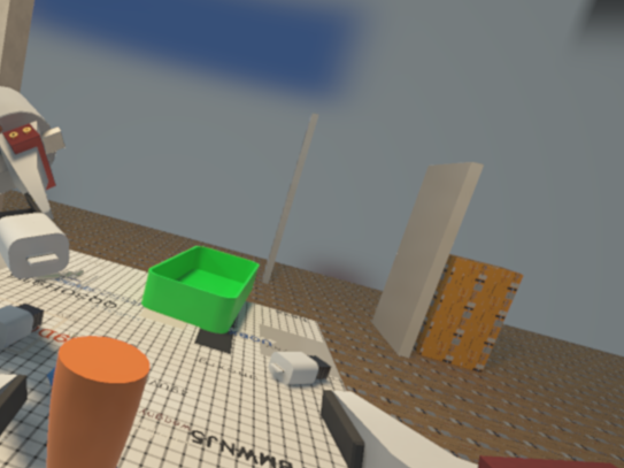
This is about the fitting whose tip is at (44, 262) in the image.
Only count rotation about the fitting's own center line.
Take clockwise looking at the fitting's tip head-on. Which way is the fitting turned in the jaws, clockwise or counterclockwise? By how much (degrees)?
clockwise, 18.2 degrees

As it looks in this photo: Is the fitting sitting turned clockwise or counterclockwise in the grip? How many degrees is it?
clockwise, 18.2 degrees
